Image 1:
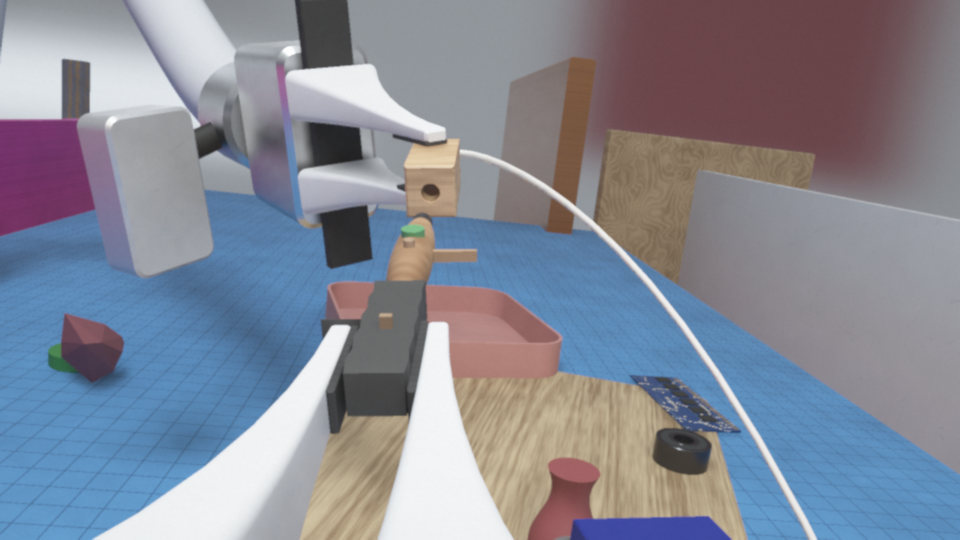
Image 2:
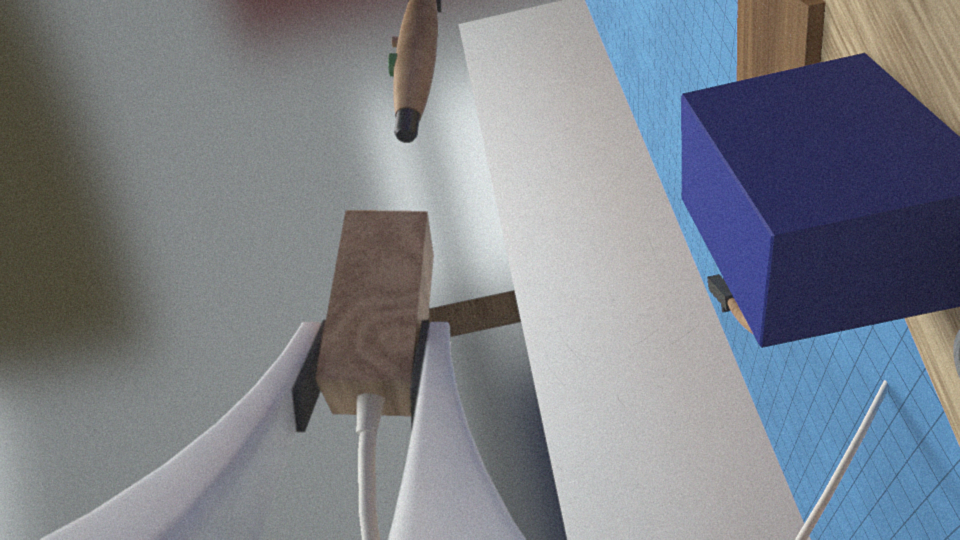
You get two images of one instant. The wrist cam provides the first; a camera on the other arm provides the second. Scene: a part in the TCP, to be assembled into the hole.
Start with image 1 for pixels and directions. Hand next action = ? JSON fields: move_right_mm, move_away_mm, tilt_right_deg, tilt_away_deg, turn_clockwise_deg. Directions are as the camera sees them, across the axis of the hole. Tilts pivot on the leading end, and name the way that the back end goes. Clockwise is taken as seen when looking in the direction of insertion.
{"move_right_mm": 0.0, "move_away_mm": 0.0, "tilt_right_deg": 0, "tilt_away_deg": 0, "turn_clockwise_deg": 0}
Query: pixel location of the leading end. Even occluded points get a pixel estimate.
(422, 221)
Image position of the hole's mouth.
(430, 193)
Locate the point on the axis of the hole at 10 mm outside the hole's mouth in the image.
(427, 203)
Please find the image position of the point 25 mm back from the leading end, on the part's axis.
(413, 256)
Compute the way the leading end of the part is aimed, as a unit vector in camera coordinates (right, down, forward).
[0.01, -0.38, 0.93]
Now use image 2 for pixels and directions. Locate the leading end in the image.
(405, 136)
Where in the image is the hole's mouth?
(393, 231)
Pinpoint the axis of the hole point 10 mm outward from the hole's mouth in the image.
(398, 191)
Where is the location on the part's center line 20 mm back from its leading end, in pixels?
(413, 72)
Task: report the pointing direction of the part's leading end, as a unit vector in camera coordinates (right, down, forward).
[-0.04, 0.83, -0.55]
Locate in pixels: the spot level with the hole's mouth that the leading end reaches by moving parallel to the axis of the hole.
(393, 231)
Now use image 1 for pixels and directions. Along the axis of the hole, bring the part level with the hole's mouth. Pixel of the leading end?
(430, 193)
